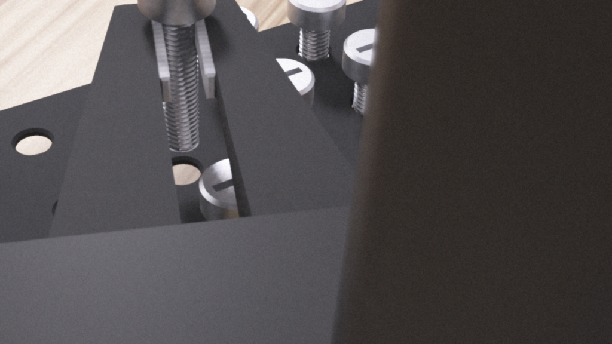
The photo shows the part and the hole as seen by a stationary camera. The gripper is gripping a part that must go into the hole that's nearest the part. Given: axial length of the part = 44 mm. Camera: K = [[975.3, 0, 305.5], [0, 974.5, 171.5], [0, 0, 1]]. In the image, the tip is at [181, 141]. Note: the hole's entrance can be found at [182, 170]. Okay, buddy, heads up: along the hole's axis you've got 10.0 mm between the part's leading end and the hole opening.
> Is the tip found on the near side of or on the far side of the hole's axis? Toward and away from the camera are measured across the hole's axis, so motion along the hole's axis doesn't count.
Near side

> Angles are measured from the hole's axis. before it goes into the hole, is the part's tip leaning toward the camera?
no

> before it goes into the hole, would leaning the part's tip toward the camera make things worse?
no
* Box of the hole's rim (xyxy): [163, 158, 200, 182]
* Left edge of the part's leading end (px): [164, 142]
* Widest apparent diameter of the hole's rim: 37 px
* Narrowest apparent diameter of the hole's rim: 25 px
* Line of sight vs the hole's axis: 48.0°
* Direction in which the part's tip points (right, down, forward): [-0.06, 0.71, 0.70]
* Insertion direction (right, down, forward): [-0.04, 0.74, 0.67]
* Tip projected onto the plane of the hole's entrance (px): [183, 174]
